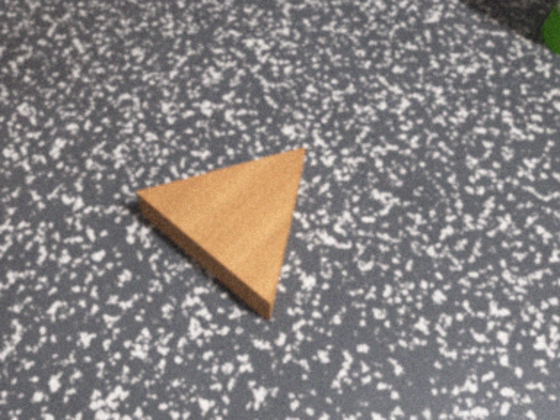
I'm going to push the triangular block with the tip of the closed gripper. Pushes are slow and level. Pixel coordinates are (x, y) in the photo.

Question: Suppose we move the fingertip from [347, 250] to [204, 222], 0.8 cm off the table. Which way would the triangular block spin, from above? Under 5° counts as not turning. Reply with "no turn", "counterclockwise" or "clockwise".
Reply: clockwise
